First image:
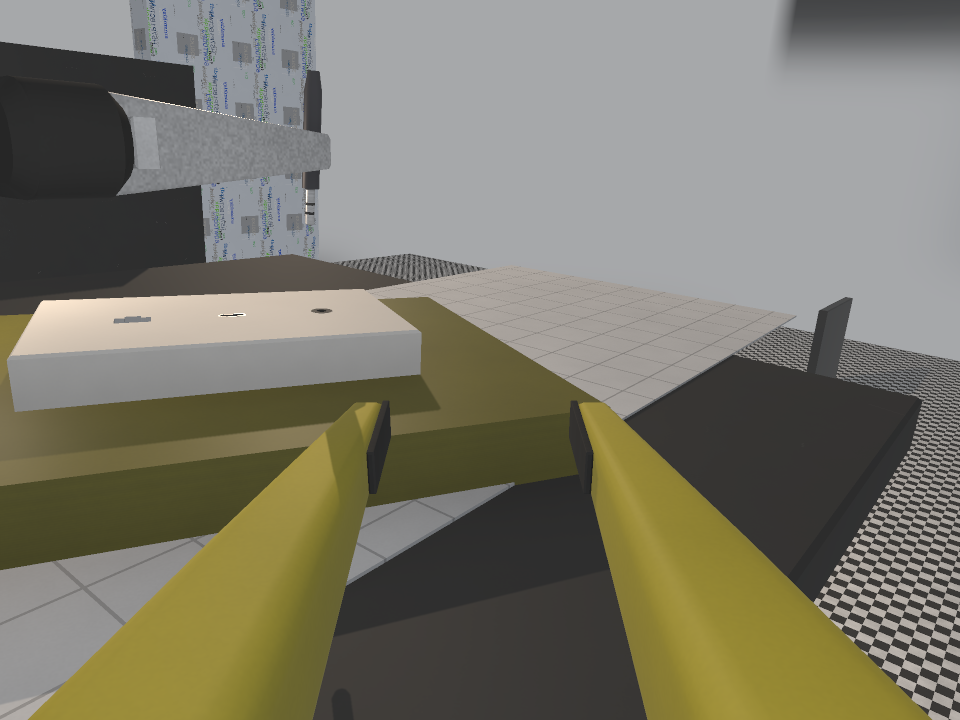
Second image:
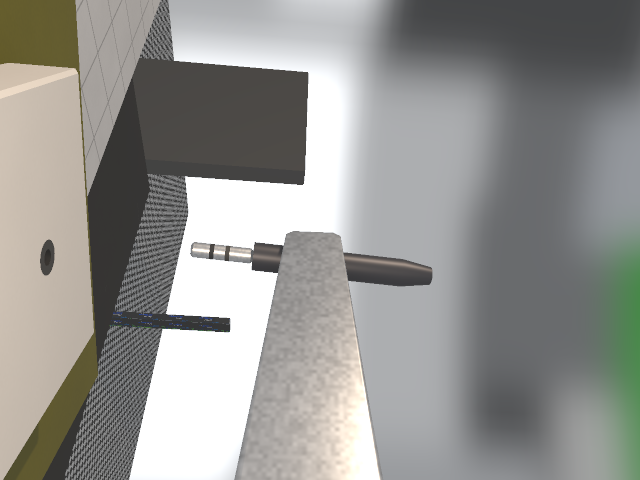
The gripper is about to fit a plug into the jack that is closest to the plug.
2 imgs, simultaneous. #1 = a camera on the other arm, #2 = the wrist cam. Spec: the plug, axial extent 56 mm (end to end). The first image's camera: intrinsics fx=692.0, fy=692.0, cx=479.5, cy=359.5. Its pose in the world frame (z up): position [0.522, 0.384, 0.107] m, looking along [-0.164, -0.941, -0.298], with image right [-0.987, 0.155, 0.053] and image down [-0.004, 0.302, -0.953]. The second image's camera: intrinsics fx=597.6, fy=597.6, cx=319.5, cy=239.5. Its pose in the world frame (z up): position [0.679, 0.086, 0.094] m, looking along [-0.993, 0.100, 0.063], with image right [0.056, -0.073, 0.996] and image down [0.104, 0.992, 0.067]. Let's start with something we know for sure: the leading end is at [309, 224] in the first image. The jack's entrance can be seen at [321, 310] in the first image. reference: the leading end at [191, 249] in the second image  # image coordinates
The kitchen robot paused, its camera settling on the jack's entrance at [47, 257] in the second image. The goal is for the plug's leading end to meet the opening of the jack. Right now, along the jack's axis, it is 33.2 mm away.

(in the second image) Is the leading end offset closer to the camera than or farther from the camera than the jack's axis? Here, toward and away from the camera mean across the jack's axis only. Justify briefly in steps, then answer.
The second image: leading end at [191, 249], jack at [47, 257]
The first image: leading end at [309, 224], jack at [321, 310]
Let g be the gap along the axis, d the offset away from the second image's camera, and s the offset downward in the second image
s ≈ -4.0 mm
In the second image it looks 29.3 mm out along the axis: 0.94 g + 0.35 d = 29.3
In the first image it looks -4.1 mm across the axis (right is positive): 0.98 d - 0.21 s = -4.1
Solving: g = 33.0 mm, d = -5.0 mm
So: Closer

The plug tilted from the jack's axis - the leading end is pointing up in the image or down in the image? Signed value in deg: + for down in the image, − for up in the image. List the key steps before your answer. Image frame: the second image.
Leading end at [191, 249]
50 mm back along its center line: [405, 273]
If it were straight, that would be at [409, 263]
The difference has a component of 9.8 px down in the image
At about 4.28 px/mm, that's 9.8 / 4.28 = 2.3 mm
Its tail end leans asin(2.3 / 50) = 3° that way, so its leading end points up in the image
So: -3

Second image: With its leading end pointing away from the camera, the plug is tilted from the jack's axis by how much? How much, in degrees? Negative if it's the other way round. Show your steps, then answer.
If it were straight, the plug would be seen about 82° from end-on
It's seen about 85° from end-on
Its tail end leans 85 - 82 = 3° farther from the camera, so its leading end points closer to the camera
So: -3

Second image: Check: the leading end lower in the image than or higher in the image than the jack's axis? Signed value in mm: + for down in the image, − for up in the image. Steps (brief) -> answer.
Leading end at [191, 249], jack at [47, 257]
Gap along the axis ≈ 33.2 mm
Pushed straight in, it lands at [40, 239]
Its miss has a component of 17.6 px up in the image
Scale that way ≈ 4.42 px/mm
Offset = 17.6 / 4.42 = 4.0 mm
So: -4.0
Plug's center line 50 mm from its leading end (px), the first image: [313, 88]
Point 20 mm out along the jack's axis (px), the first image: [320, 260]
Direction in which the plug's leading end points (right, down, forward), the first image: [-0.11, 0.93, 0.34]
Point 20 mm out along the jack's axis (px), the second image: [135, 263]
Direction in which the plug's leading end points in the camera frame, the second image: [-0.99, -0.11, -0.12]
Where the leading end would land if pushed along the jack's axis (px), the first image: [311, 307]
